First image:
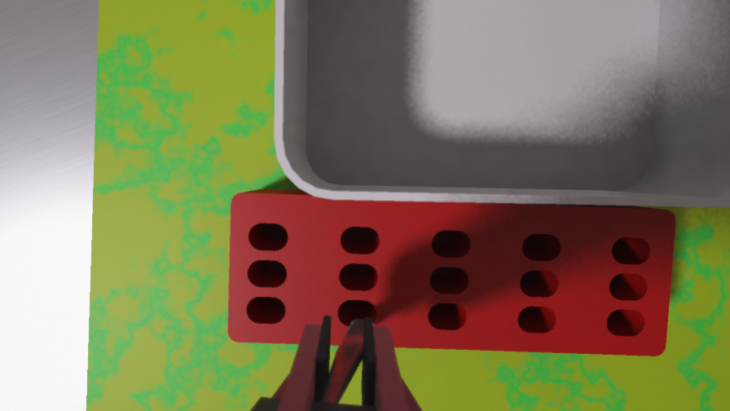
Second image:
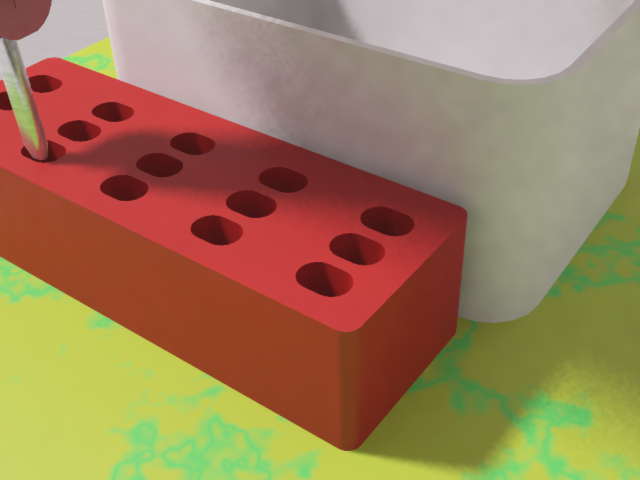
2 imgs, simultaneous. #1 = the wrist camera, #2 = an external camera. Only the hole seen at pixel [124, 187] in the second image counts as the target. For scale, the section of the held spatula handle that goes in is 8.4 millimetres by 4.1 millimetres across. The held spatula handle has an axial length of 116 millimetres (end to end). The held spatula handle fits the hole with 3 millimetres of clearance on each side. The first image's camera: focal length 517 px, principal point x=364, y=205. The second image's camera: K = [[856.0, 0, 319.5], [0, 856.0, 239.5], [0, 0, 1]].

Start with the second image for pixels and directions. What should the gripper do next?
Swing the held spatula handle's rear end 2 degrees to the right and 7 degrees nearer to the camera, pivoting on its leading end. Move the held spatula handle 20 mm to the right and 24 mm nearer to the camera. Then slide it straight in.

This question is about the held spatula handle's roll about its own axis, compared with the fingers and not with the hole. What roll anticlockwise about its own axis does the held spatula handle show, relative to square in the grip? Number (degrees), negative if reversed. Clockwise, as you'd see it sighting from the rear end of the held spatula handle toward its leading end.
0

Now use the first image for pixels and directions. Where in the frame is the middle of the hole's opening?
x=447, y=316

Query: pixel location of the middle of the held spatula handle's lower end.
x=363, y=322

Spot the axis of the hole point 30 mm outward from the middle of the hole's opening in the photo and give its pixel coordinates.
x=464, y=343

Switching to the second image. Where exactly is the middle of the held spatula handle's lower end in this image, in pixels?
x=39, y=157

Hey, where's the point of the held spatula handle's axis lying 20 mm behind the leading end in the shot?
x=19, y=91

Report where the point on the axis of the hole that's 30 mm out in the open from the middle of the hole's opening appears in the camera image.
x=103, y=88

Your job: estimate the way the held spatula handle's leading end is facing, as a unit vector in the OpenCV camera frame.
[0.11, 0.84, 0.53]

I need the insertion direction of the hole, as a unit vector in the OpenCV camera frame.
[0.03, 0.79, 0.62]

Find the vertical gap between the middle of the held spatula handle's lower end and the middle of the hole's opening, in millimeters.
0

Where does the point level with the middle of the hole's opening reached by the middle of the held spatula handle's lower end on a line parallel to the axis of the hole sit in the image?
x=40, y=158

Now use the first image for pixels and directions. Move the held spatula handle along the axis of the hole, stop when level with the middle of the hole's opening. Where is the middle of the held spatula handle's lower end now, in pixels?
x=363, y=322

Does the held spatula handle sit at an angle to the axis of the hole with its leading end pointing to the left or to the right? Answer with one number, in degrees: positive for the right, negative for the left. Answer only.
6
